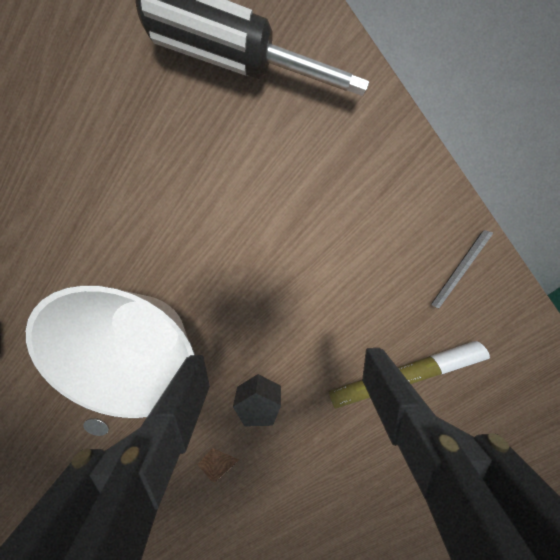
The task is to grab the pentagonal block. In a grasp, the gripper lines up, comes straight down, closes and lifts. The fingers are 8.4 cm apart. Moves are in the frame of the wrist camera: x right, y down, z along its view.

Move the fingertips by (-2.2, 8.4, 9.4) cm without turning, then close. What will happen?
It's held firmly, and lifts cleanly.

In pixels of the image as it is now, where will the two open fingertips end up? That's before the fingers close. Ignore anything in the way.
(217, 414) and (302, 411)

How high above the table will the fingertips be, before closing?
1.1 cm
